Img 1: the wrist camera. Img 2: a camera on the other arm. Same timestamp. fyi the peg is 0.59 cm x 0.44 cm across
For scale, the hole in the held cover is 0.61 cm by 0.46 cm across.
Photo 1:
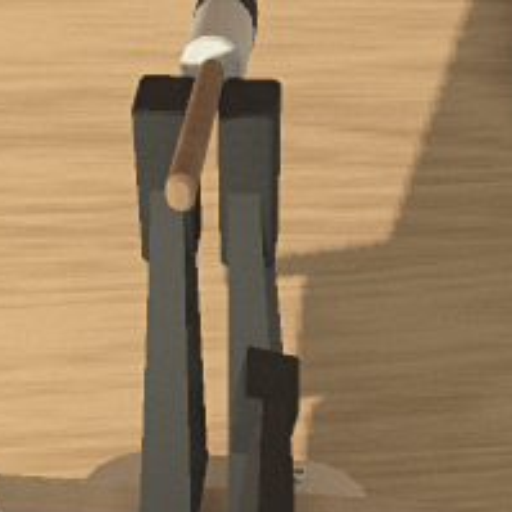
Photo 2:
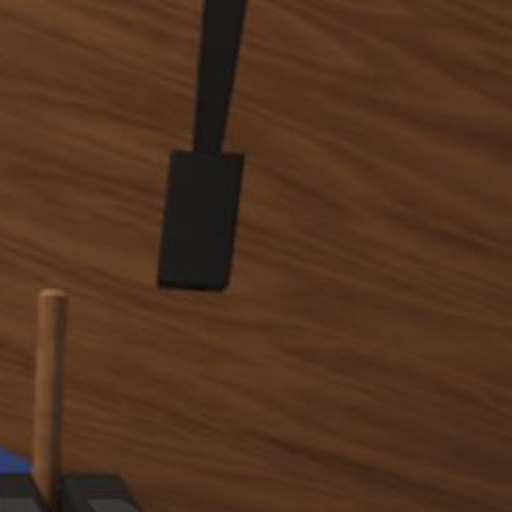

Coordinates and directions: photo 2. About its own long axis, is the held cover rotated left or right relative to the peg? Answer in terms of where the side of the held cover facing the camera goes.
Left
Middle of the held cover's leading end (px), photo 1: x=266, y=377
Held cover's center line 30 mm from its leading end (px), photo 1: x=263, y=481
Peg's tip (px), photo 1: x=179, y=195

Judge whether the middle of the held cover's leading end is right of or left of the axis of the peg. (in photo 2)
Right

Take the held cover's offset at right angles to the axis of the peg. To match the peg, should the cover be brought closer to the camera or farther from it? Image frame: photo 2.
Farther

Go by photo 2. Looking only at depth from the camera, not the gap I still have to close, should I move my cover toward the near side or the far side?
Toward the far side.
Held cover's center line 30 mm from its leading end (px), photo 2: x=219, y=44
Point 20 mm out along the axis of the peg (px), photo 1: x=161, y=265

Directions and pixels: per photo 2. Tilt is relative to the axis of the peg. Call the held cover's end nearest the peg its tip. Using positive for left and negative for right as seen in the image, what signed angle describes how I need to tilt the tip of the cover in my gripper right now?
-3°
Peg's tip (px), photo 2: x=53, y=290
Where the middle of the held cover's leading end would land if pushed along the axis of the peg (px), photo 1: x=266, y=373
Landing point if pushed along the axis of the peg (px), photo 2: x=190, y=298
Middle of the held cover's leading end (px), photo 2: x=190, y=288

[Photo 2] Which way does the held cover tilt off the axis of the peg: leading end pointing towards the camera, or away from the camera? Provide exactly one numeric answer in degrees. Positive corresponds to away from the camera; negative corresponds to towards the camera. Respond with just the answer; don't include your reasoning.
-5

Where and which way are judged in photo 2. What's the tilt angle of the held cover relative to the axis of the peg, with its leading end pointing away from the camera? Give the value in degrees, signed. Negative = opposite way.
-5
